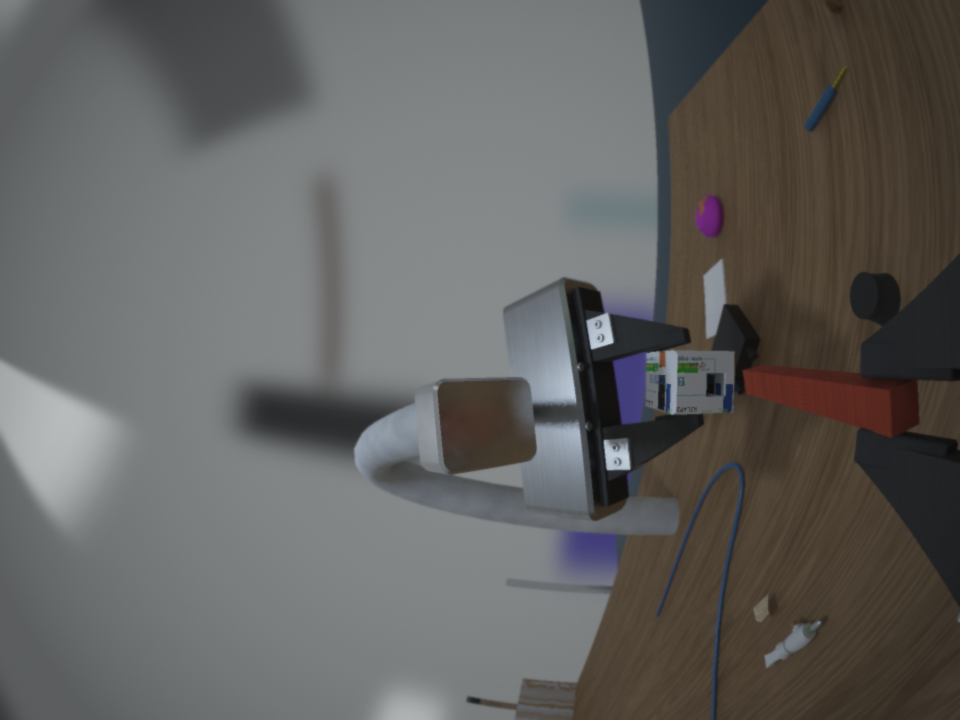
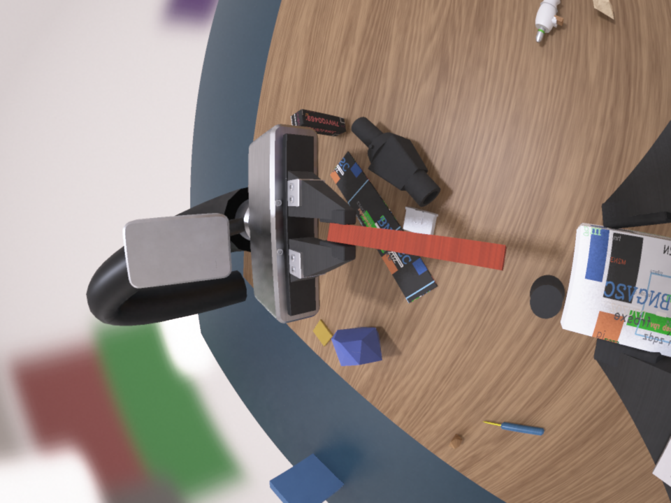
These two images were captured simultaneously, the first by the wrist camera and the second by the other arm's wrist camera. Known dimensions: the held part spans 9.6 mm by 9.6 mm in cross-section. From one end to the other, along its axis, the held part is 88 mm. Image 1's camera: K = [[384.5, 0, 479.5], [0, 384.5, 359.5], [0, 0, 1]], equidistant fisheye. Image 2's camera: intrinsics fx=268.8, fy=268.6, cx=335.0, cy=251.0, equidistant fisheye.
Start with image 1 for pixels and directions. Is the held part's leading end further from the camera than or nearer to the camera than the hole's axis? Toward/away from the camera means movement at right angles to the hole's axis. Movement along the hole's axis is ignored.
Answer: further
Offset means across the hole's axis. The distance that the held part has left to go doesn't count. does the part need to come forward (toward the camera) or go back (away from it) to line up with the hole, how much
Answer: forward, 2 mm
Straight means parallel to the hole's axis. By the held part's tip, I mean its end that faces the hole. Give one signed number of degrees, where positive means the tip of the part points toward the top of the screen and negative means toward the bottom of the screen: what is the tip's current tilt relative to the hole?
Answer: 2.5
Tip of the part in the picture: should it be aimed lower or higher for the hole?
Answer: lower
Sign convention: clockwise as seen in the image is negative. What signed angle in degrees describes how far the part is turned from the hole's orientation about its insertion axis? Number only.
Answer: 13.0
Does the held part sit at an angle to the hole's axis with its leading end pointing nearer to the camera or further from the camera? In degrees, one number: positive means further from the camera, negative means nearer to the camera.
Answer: 11.7
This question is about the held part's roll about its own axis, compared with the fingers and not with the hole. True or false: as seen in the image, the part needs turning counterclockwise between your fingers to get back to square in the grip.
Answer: False
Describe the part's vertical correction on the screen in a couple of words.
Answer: Move it down
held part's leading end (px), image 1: [754, 379]
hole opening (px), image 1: [716, 384]
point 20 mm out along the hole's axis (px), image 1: [738, 387]
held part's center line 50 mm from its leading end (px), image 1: [818, 390]
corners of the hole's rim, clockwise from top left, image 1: [706, 373], [725, 373], [725, 396], [706, 396]
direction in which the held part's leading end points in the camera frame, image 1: [0.29, -0.02, 0.96]
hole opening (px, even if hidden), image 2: [574, 262]
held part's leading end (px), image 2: [504, 258]
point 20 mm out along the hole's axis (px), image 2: [524, 253]
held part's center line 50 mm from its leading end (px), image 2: [396, 241]
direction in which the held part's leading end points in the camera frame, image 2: [0.75, 0.15, -0.64]
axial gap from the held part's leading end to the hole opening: 29 mm
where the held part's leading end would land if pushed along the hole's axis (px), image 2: [573, 271]
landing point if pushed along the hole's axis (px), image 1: [720, 376]
